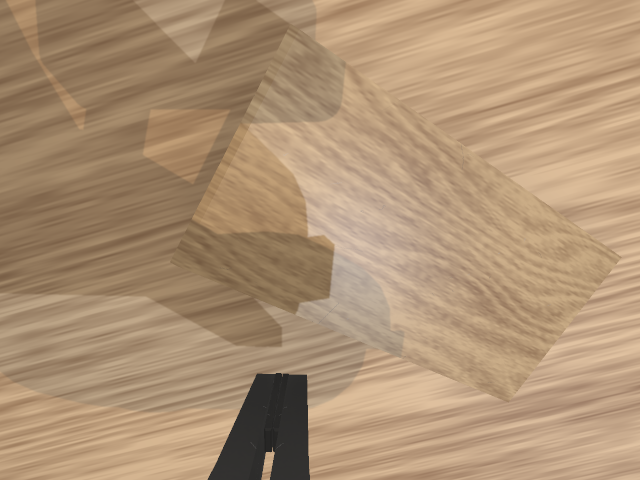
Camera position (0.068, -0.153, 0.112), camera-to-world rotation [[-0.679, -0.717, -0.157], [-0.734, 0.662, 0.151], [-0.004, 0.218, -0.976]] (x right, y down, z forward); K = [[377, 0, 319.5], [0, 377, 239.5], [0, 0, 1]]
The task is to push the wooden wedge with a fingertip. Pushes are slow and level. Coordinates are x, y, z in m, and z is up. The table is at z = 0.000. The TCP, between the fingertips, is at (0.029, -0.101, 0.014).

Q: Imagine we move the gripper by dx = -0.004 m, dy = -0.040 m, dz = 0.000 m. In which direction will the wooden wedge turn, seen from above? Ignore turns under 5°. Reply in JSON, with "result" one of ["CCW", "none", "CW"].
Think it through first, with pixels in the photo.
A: The push goes from (282, 382) to (397, 304).
In the photo, it goes mostly right.
The center of mass is at (374, 226).
The push's line passes below the center of mass.
Pushing right, below the center of mass, turns it counterclockwise.
Answer: {"result": "CCW"}

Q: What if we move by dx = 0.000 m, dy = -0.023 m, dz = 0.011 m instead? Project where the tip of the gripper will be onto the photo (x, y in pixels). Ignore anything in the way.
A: (340, 352)
